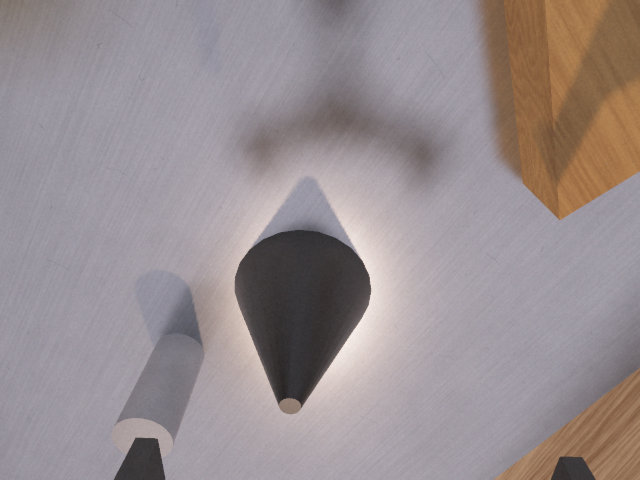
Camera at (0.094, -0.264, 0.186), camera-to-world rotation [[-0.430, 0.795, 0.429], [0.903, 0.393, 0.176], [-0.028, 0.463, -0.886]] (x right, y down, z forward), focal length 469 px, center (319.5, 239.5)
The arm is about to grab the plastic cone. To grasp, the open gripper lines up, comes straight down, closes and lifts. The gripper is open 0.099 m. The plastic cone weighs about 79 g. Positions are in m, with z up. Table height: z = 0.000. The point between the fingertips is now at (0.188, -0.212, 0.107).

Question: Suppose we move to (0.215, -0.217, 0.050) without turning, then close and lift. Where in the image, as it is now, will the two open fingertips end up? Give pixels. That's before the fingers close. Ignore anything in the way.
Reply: (176, 368) and (432, 379)

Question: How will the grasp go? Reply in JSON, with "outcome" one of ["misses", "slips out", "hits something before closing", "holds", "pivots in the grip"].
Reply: {"outcome": "holds"}
